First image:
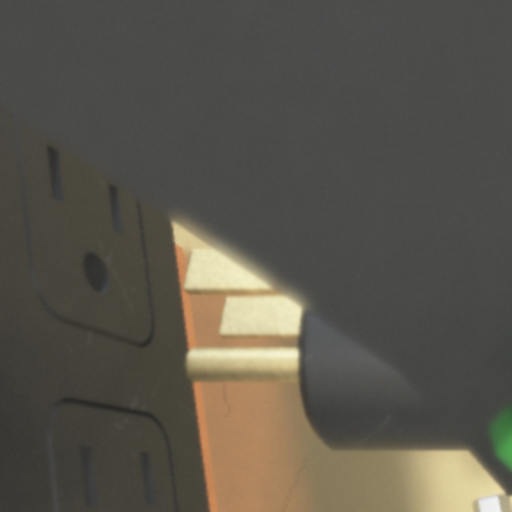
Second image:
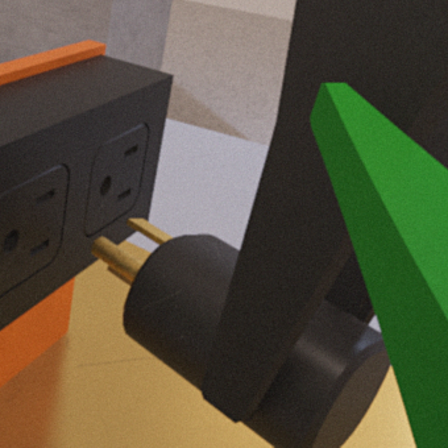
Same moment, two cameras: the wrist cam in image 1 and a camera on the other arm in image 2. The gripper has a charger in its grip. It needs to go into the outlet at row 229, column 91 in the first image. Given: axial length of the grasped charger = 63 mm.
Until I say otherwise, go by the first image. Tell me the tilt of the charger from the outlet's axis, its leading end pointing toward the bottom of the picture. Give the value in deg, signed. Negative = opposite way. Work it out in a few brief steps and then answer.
Leading end at (199, 327)
10 mm back along its center line: (270, 327)
If it were straight, that would be at (268, 313)
The difference has a component of 14.3 px toward the bottom of the picture
At about 7.23 px/mm, that's 14.3 / 7.23 = 2.0 mm
Its tail end leans asin(2.0 / 10) = 12° that way, so its leading end points toward the top of the picture
Answer: -12
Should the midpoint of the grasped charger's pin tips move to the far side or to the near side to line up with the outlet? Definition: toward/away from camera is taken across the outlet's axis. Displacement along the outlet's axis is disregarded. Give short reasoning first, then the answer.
The first image: leading end at (199, 327), outlet at (91, 229)
The second image: leading end at (111, 244), outlet at (117, 179)
Let g be the gap along the axis, d the offset away from the first image's camera, and s the offset downward in the first image
s ≈ 15.4 mm
In the first image it looks 8.7 mm out along the axis: 0.89 g + 0.46 d - 0.03 s = 8.7
In the second image it looks 15.3 mm across the axis (down is positive): 0.67 d + 0.75 s = 15.3
Solving: g = 7.4 mm, d = 5.6 mm
Answer: Near side
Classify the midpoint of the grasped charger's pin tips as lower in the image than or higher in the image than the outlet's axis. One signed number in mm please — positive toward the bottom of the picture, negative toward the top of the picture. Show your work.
Leading end at (199, 327), outlet at (91, 229)
Gap along the axis ≈ 7.4 mm
Pushed straight in, it lands at (147, 337)
Its miss has a component of 117.8 px toward the bottom of the picture
Scale that way ≈ 7.64 px/mm
Offset = 117.8 / 7.64 = 15.4 mm
Answer: +15.4
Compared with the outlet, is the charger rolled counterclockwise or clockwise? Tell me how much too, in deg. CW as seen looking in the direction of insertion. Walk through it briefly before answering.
Across its leading end, its midline runs from (187, 380) to (209, 277)
Matched to the outlet, that would run from (195, 385) to (202, 270)
So it's rolled about 17° clockwise
Answer: 17 degrees clockwise
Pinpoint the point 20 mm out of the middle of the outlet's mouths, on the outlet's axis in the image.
(241, 198)
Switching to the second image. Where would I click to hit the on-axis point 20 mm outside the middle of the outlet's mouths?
(188, 206)
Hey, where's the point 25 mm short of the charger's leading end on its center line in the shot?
(193, 298)
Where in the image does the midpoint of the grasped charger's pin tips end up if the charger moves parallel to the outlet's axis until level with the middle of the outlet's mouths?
(86, 232)
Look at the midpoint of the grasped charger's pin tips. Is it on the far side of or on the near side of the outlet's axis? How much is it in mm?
5.3 mm to the near side
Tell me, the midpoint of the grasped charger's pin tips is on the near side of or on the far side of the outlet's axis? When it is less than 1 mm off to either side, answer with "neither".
Near side
